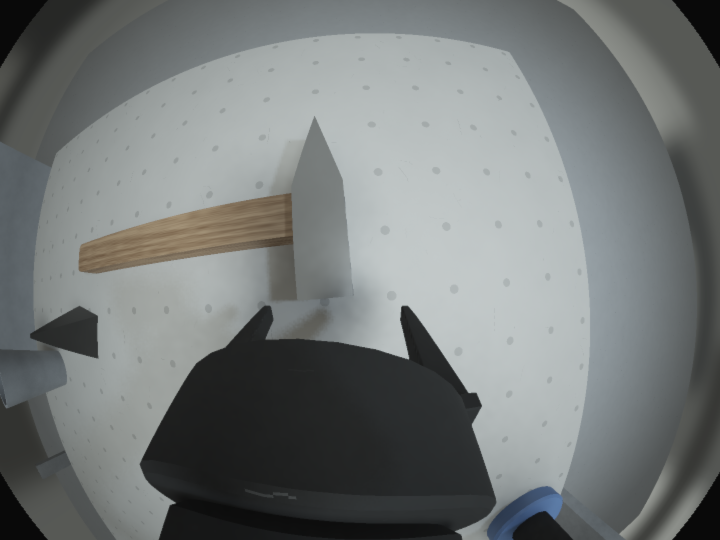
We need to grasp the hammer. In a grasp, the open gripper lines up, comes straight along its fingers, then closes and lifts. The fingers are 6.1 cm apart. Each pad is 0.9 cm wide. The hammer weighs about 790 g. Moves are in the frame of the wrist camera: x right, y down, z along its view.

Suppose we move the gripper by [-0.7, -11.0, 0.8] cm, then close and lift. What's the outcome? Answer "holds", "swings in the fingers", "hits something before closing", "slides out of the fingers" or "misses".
misses

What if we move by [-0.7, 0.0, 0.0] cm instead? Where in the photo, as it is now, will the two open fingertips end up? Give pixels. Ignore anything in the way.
[258, 312] and [385, 312]

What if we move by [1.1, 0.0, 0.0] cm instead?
[294, 313] and [423, 312]

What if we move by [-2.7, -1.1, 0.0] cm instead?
[223, 288] and [343, 289]

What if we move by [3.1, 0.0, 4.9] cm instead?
[342, 301] and [434, 299]

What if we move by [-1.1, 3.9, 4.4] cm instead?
[281, 358] and [372, 360]
